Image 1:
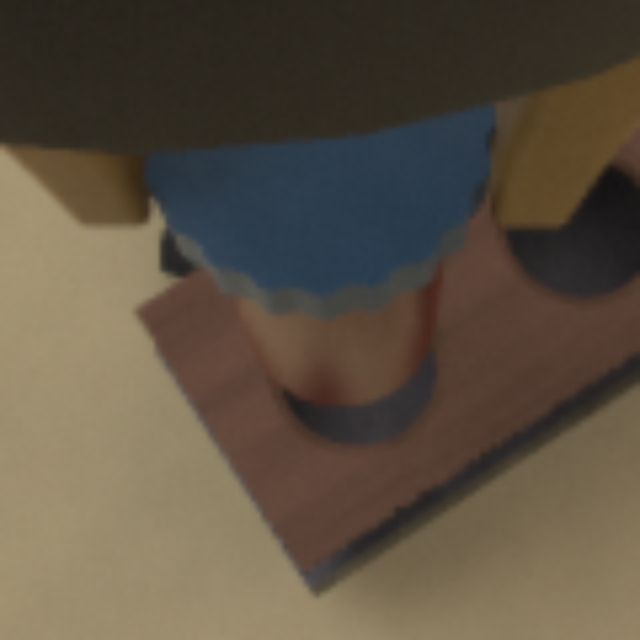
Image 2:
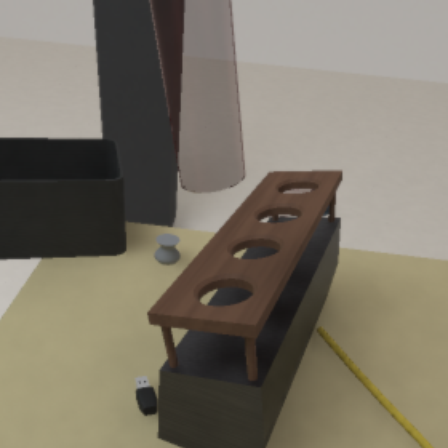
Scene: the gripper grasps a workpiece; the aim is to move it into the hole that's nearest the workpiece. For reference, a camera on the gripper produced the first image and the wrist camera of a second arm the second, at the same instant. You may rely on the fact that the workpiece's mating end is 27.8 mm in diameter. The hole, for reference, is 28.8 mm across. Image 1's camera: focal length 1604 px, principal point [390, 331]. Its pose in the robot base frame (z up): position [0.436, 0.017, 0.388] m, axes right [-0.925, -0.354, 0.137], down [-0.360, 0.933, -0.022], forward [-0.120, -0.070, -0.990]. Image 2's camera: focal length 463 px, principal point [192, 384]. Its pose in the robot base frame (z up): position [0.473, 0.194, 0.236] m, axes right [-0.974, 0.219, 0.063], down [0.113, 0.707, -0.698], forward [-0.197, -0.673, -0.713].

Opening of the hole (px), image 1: [357, 364]
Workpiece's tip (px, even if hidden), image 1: [342, 314]
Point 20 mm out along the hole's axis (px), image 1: [356, 341]
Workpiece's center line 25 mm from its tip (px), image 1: [336, 270]
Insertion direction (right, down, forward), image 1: [-0.01, 0.21, 0.98]
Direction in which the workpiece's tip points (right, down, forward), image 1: [0.00, 0.22, 0.98]
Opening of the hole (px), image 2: [225, 289]
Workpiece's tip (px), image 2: [213, 182]
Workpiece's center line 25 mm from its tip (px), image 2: [205, 116]
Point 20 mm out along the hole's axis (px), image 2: [220, 252]
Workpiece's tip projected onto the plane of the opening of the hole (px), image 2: [225, 292]
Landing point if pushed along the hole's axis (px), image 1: [347, 381]
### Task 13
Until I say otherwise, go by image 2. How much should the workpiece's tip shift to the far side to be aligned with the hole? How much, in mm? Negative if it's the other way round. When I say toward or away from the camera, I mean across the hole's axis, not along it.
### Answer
+3.5
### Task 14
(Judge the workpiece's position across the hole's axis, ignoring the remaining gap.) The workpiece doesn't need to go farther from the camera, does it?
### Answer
Yes, it does.
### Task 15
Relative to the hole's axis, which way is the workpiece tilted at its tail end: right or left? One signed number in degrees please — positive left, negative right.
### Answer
+0.7
